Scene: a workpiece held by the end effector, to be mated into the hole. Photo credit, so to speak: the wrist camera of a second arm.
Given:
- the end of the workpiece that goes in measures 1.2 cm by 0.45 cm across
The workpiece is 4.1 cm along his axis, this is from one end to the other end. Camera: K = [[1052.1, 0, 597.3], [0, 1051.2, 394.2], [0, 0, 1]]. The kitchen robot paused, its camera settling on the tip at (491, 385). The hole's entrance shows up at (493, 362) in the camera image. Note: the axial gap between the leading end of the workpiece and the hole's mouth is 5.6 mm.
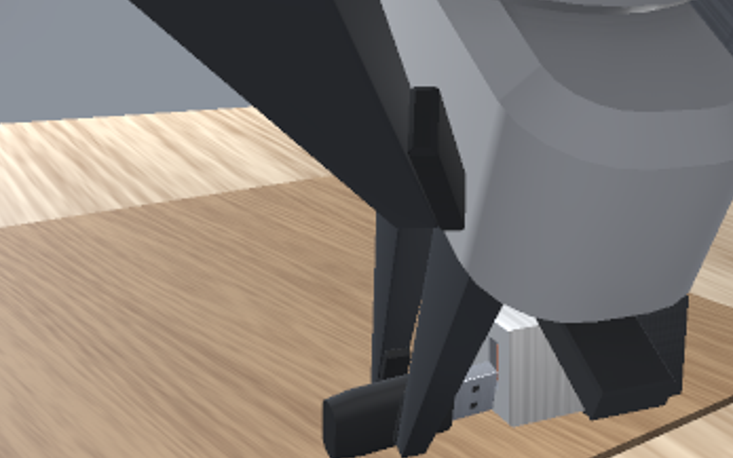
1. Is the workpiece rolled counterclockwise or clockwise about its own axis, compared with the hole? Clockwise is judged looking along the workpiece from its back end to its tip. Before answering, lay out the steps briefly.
Across its tip, its midline runs from (486, 379) to (495, 391)
Matched to the hole, that would run from (486, 382) to (495, 388)
So it's rolled about 17° clockwise
So: clockwise
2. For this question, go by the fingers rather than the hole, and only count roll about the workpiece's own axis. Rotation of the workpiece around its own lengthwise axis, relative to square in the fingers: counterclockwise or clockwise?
counterclockwise
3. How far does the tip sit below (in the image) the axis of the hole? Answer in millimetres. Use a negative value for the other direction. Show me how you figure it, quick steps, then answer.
Tip at (491, 385), hole at (493, 362)
Gap along the axis ≈ 5.6 mm
Pushed straight in, it lands at (512, 381)
Its miss has a component of 21.6 px down in the image
Scale that way ≈ 4.06 px/mm
Offset = 21.6 / 4.06 = 5.3 mm
So: 5.3
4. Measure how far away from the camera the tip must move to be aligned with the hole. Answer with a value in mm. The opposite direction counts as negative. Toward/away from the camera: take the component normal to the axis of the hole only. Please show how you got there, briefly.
Tip at (491, 385), hole at (493, 362)
Gap along the axis ≈ 5.6 mm
Pushed straight in, it lands at (512, 381)
Its miss has a component of 14.5 px towards the camera
Scale that way ≈ 1.68 px/mm
Offset = 14.5 / 1.68 = 8.6 mm
So: 8.6
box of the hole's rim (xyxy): [488, 335, 498, 390]
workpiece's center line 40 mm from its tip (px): (332, 429)
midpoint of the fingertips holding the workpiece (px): (397, 421)
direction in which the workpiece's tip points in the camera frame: [0.82, -0.25, 0.51]
